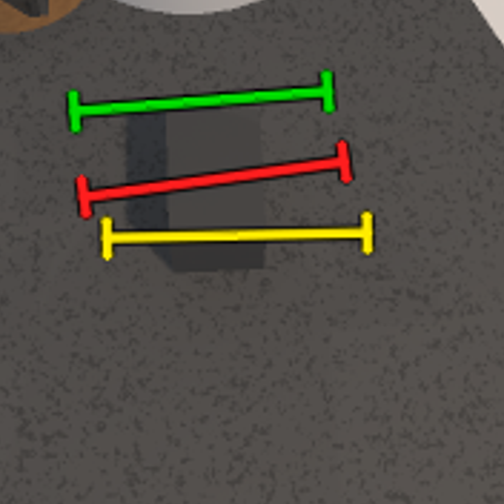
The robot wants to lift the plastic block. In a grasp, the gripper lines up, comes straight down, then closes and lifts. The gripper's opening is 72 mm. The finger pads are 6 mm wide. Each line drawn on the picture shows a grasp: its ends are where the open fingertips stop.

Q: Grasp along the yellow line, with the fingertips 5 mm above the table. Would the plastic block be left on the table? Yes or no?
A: No
